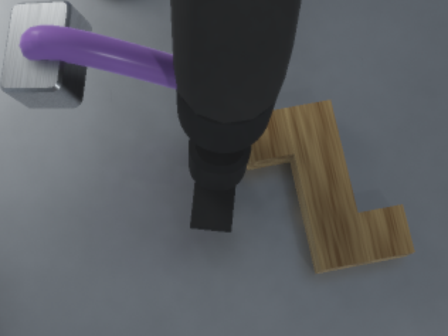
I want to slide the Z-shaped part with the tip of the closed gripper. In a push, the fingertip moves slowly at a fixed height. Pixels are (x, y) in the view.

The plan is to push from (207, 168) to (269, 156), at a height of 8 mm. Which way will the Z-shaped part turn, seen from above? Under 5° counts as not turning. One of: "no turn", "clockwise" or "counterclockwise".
clockwise
